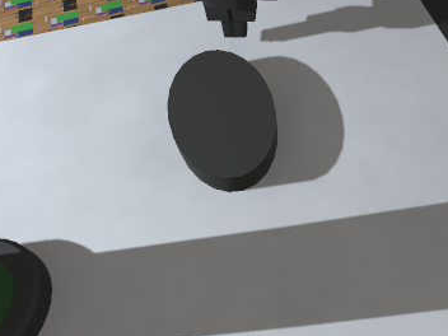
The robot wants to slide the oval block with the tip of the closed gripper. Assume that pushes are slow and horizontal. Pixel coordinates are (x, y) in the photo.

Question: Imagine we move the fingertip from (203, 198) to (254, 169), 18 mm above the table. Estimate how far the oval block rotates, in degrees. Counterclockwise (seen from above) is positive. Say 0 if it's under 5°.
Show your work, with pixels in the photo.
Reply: In the photo, it goes mostly right.
The center of mass is at (223, 115).
The push's line passes below the center of mass.
Pushing right, below the center of mass, turns it counterclockwise.
Answer: 21
